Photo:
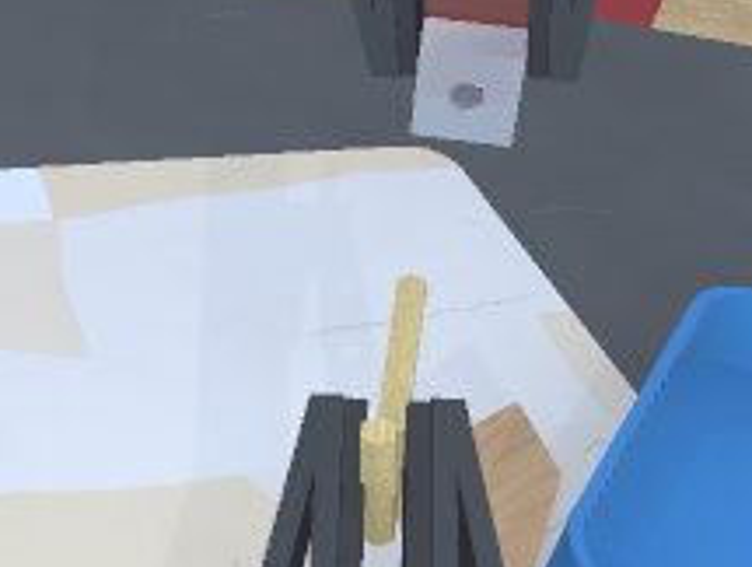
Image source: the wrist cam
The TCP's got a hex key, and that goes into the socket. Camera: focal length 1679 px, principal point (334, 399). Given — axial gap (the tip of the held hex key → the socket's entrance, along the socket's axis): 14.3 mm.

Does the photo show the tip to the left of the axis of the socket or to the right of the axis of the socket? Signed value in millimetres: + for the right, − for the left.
-2.8
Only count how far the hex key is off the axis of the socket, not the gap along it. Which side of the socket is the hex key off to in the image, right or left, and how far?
Left, 2.8 mm
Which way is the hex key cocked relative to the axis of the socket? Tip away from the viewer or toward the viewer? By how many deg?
away, 4°
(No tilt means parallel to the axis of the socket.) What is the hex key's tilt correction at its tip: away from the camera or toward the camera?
The tip needs 4° toward the camera.
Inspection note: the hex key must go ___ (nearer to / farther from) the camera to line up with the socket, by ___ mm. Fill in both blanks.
Nearer to, 11.9 mm
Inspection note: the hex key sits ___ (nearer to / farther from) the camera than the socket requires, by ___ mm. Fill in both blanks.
Farther from, 11.9 mm
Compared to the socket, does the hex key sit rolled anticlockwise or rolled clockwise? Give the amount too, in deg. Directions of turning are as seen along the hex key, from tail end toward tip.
Can't tell exactly from this view: somewhere between 17° clockwise and 14° anticlockwise. I'd look again from closer, or from another side.
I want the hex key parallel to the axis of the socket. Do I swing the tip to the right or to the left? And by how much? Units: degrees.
0°
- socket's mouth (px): (466, 98)
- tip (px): (412, 285)
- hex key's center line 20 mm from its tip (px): (391, 432)
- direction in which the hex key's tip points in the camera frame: [0.13, -0.69, 0.71]
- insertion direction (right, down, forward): [0.13, -0.74, 0.66]
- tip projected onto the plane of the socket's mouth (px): (425, 187)
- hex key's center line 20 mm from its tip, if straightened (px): (389, 441)
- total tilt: 4°
